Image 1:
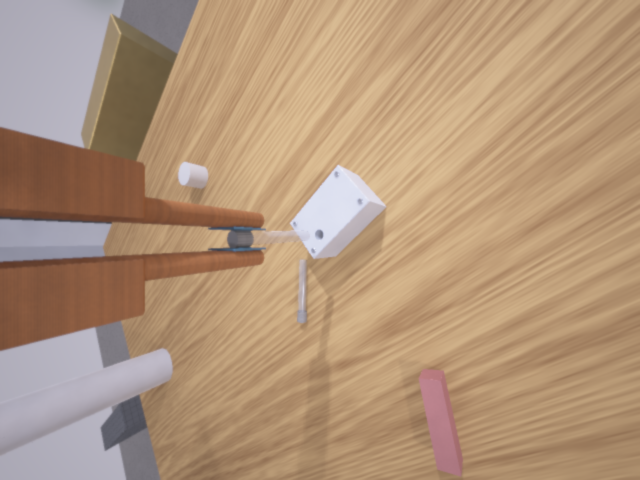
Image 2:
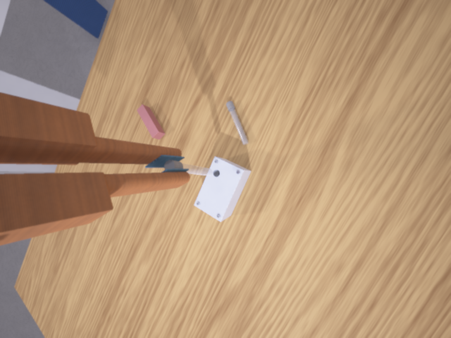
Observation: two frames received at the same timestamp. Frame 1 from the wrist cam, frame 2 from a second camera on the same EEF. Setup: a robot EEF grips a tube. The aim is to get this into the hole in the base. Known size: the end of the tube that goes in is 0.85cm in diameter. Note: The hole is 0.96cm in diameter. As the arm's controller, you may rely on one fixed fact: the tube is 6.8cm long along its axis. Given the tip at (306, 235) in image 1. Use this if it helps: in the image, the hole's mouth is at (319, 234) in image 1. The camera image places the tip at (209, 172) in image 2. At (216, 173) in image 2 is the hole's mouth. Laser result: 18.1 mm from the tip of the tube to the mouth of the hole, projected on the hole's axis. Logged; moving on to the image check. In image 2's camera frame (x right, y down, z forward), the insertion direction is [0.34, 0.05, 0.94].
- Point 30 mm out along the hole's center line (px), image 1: (296, 234)
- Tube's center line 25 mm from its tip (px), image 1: (284, 236)
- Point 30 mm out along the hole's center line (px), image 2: (205, 172)
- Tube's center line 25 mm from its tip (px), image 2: (198, 170)
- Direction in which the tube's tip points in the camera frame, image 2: [0.35, 0.10, 0.93]
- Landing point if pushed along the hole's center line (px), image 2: (216, 172)
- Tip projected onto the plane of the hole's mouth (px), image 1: (319, 235)
